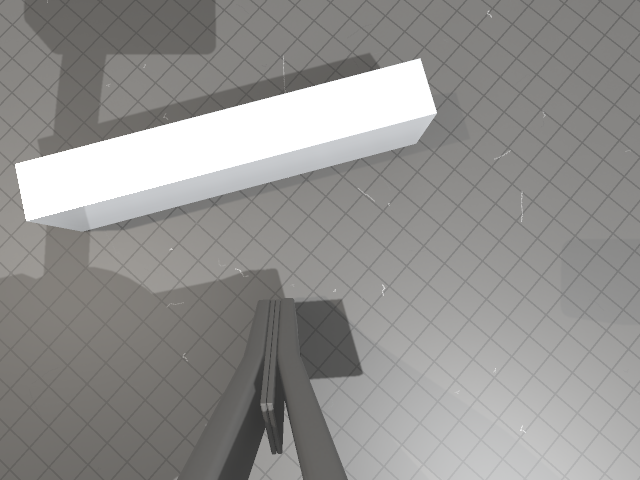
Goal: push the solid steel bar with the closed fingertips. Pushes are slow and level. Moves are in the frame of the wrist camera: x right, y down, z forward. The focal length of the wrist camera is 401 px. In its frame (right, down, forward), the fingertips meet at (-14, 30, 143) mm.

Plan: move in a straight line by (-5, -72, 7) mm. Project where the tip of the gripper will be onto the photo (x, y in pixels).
(266, 128)

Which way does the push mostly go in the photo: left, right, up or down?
up

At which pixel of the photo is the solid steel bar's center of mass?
(236, 152)

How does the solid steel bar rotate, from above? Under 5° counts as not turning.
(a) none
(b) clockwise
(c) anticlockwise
c
